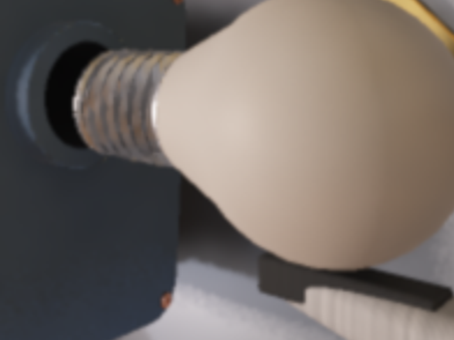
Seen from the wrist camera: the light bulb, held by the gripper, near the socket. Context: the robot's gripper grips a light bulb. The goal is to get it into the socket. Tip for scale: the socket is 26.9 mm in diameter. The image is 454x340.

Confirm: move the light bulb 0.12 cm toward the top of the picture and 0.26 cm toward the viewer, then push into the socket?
Yes. It's already straight, so go ahead.

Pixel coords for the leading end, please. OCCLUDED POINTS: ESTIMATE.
(111, 101)

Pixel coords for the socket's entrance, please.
(86, 94)

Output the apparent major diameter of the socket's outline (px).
109 px

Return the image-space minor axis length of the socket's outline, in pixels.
80 px

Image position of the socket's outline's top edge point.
(92, 41)

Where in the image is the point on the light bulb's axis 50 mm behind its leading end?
(293, 119)

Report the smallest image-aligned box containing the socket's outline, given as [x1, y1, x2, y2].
[44, 40, 124, 148]

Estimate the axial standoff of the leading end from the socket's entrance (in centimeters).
0.64 cm

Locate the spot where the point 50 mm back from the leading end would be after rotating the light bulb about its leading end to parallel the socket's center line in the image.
(293, 119)

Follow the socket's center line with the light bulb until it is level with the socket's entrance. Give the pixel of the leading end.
(93, 100)

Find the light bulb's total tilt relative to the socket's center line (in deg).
0 degrees
